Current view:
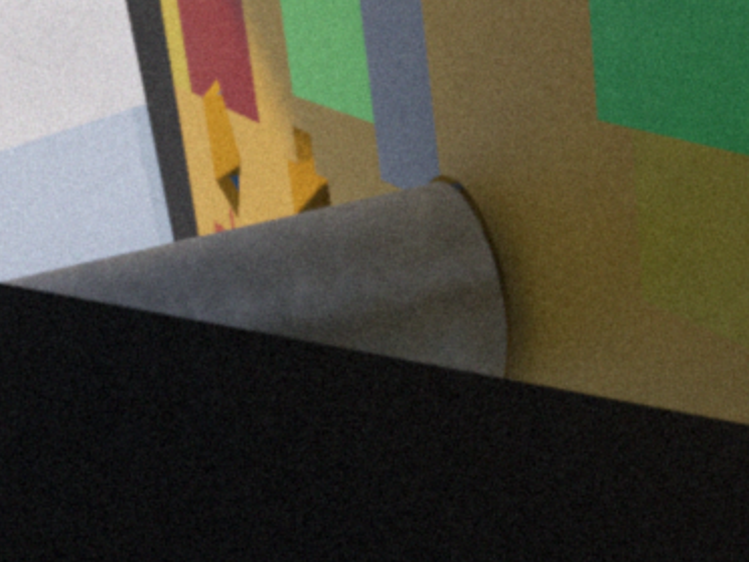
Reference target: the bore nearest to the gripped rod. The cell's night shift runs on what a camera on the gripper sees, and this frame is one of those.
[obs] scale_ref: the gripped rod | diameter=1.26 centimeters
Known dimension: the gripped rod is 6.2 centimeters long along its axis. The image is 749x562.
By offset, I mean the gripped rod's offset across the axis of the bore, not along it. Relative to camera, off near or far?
Near
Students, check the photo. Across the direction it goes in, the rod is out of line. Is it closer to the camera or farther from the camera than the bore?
Closer
